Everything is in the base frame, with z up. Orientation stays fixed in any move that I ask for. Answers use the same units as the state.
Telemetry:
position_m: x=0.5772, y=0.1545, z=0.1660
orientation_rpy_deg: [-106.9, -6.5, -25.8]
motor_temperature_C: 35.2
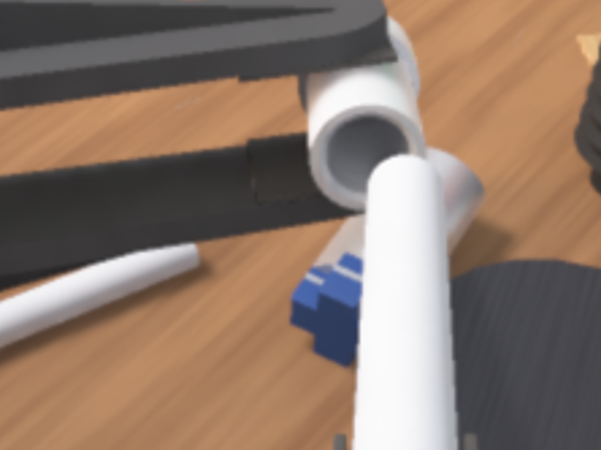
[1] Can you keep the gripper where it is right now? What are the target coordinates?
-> x=0.5772, y=0.1545, z=0.1660
